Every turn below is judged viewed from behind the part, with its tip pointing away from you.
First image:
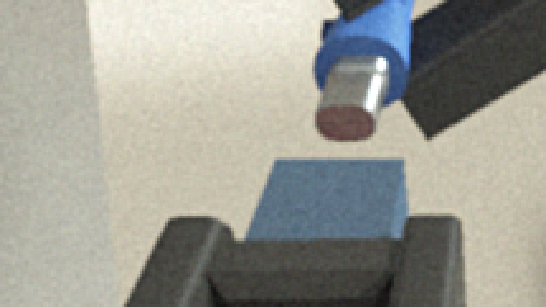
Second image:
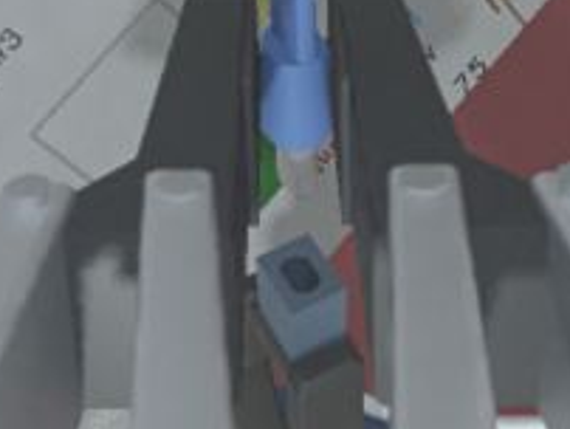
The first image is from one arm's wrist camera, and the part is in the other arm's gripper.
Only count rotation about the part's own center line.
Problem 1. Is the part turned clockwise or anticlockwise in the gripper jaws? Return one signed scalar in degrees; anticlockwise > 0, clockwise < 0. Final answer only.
28
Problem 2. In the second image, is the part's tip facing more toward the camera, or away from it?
Away
